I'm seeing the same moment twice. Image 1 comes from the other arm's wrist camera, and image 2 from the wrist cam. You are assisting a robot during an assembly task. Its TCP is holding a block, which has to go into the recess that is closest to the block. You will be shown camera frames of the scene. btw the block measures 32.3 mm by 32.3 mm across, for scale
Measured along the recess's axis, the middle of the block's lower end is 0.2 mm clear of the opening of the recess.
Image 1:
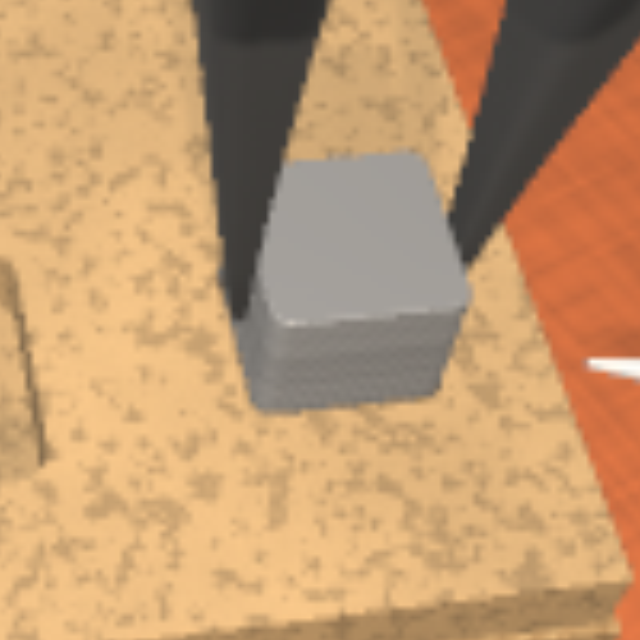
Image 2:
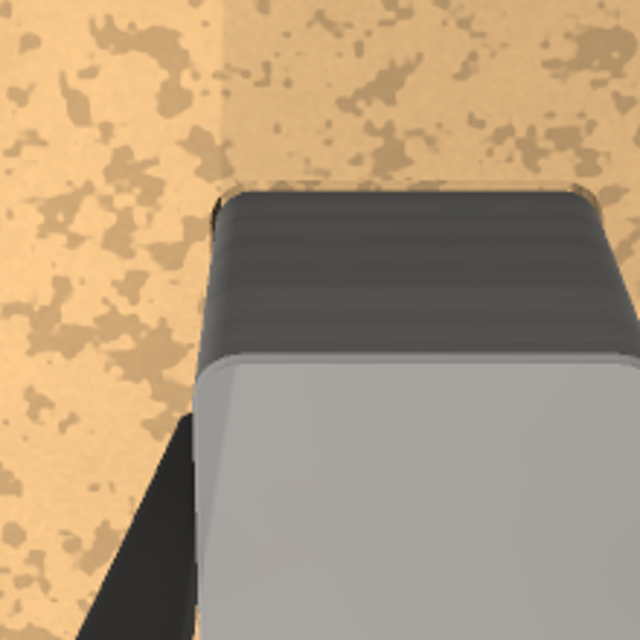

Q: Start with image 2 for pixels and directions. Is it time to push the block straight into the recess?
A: Yes. It's lined up and straight, so push it straight in.
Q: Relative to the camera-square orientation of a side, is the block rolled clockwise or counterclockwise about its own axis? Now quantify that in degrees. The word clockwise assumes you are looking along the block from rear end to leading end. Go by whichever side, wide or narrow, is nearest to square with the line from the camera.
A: Clockwise, 6 deg
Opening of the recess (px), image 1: (326, 328)
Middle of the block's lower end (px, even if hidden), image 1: (326, 328)
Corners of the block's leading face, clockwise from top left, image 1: (217, 264), (392, 247), (440, 394), (256, 415)
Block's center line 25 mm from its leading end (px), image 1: (351, 236)
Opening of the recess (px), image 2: (404, 353)
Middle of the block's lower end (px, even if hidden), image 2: (404, 356)
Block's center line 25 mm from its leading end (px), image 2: (424, 550)
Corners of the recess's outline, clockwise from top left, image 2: (209, 180), (606, 180), (584, 514), (217, 514)
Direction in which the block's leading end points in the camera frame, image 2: [0.00, -0.31, 0.95]
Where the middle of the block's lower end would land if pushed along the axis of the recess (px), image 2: (404, 355)
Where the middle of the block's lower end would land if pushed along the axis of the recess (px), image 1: (326, 328)
